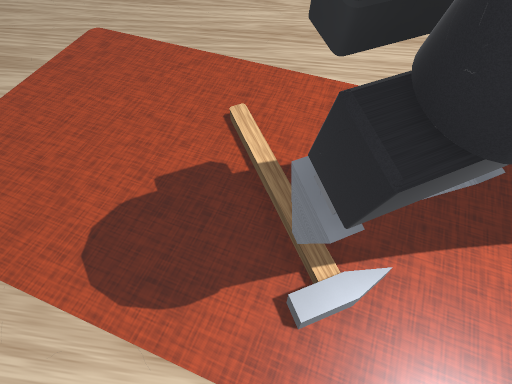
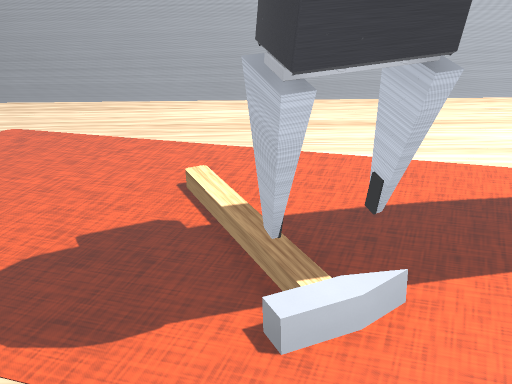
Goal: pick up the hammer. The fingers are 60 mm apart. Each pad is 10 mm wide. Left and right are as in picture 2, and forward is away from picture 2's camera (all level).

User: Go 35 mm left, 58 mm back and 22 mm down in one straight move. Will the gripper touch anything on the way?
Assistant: Yes.
